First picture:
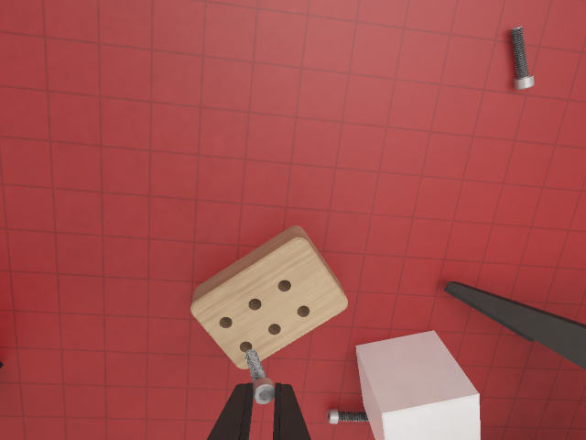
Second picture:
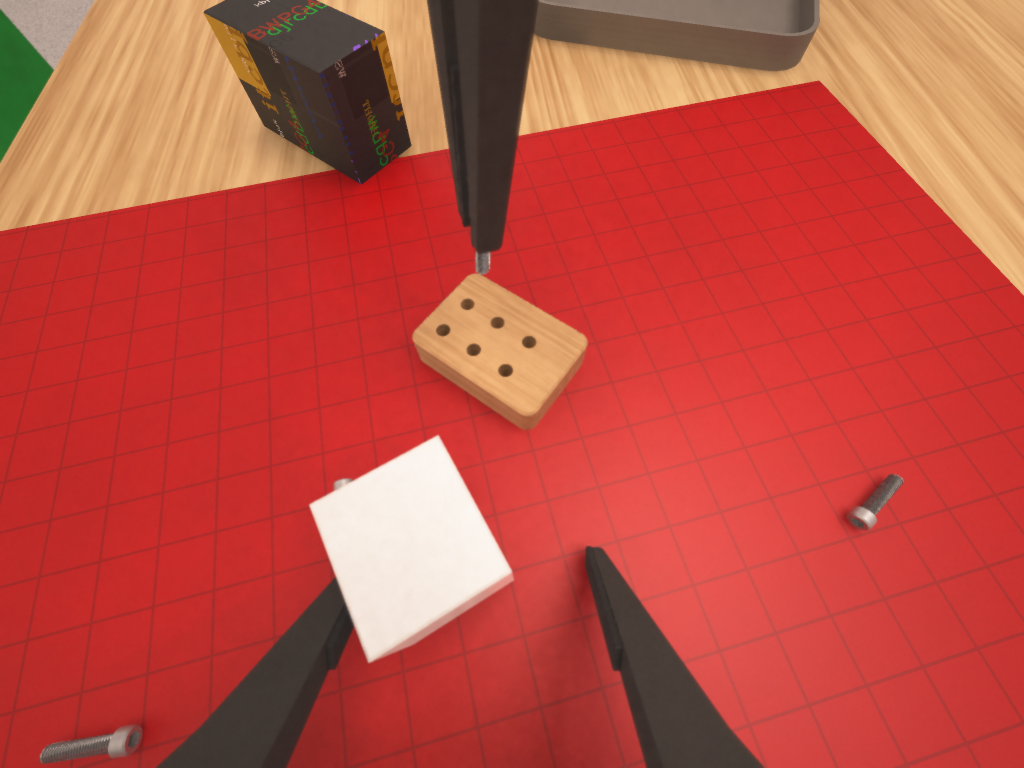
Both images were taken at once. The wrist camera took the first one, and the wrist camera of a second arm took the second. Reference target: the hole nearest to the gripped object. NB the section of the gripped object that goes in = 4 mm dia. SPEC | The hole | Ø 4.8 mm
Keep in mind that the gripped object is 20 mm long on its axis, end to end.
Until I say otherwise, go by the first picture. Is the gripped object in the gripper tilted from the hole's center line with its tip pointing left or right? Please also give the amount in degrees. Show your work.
Tip at (251, 354)
20 mm back along its center line: (264, 394)
If it were straight, that would be at (251, 399)
The difference has a component of 13.3 px right
At about 3.74 px/mm, that's 13.3 / 3.74 = 3.6 mm
Its tail end leans asin(3.6 / 20) = 10° that way, so its tip points left
Final answer: Left, 10 degrees
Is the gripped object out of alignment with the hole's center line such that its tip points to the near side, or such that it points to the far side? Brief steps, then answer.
Tip at (251, 354)
20 mm back along its center line: (264, 394)
If it were straight, that would be at (251, 399)
The difference has a component of 3.4 px to the near side
At about 3.07 px/mm, that's 3.4 / 3.07 = 1.1 mm
Its tail end leans asin(1.1 / 20) = 3° that way, so its tip points to the far side
Final answer: Far side
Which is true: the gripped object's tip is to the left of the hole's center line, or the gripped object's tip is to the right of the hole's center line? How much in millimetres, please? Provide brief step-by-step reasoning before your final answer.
Tip at (251, 354), hole at (254, 304)
Gap along the axis ≈ 26.3 mm
Pushed straight in, it lands at (250, 311)
Its miss has a component of 4.2 px left
Scale that way ≈ 2.76 px/mm
Offset = 4.2 / 2.76 = 1.5 mm
Final answer: Left, 1.5 mm
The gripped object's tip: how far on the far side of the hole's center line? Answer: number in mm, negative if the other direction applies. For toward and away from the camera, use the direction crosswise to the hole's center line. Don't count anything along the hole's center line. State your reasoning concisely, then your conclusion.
The first picture: tip at (251, 354), hole at (254, 304)
The second picture: tip at (482, 268), hole at (497, 322)
Let g be the gap along the axis, d the offset away from the first picture's camera, and s the offset to the right in the first picture
s ≈ -1.5 mm
In the first picture it looks 15.2 mm out along the axis: 0.49 g + 0.87 d + 0.01 s = 15.2
In the second picture it looks 15.3 mm out along the axis: 0.56 g - 0.22 d - 0.8 s = 15.3
Solving: g = 26.2 mm, d = 2.7 mm
Final answer: 2.7
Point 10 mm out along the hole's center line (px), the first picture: (255, 318)
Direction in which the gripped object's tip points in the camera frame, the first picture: [-0.27, -0.26, 0.93]
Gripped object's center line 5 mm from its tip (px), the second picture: (482, 258)
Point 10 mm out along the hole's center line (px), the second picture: (496, 304)
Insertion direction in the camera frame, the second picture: [0.01, 0.44, 0.90]
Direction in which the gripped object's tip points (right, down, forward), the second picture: [-0.10, 0.30, 0.95]
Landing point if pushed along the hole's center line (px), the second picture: (488, 321)
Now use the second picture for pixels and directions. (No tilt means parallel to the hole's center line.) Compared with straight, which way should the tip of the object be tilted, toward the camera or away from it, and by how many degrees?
Toward the camera, 9°
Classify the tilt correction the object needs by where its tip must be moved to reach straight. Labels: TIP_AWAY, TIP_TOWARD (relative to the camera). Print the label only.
TIP_TOWARD
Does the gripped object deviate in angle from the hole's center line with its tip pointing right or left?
Left
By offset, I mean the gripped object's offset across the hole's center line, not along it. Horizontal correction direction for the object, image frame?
right
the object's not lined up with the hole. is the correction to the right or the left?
to the right
